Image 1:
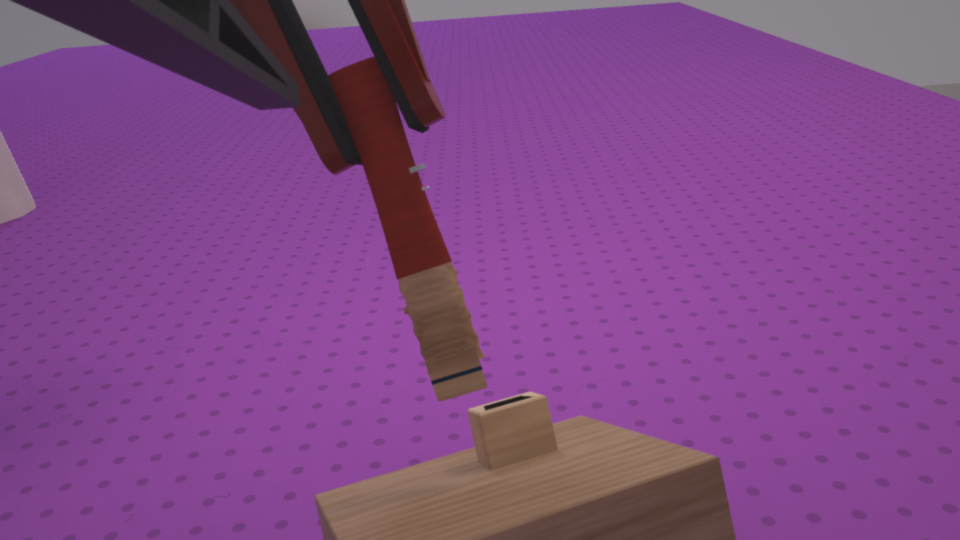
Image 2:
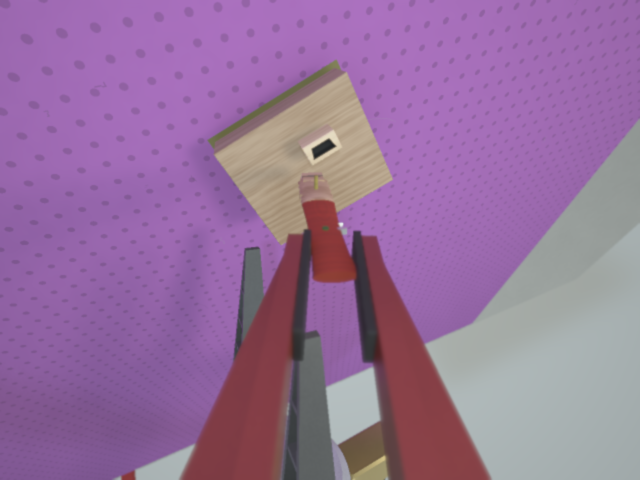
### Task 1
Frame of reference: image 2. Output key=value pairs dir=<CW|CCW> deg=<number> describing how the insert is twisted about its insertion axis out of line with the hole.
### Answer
dir=CW deg=29
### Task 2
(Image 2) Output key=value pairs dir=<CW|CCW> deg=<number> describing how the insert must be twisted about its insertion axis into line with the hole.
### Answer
dir=CCW deg=29
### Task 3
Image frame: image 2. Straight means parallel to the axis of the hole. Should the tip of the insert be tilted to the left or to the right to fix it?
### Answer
The tip should be tilted to the left.
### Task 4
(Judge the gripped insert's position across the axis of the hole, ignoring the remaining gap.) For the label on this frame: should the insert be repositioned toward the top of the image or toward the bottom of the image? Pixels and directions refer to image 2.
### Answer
Top
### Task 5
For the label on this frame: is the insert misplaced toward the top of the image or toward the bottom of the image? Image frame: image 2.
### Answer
Bottom
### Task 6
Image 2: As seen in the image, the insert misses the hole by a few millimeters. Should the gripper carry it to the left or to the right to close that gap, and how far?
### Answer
To the right, 6.1 mm
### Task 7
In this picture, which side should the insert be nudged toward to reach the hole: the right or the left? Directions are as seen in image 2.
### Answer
It should be nudged toward the right.
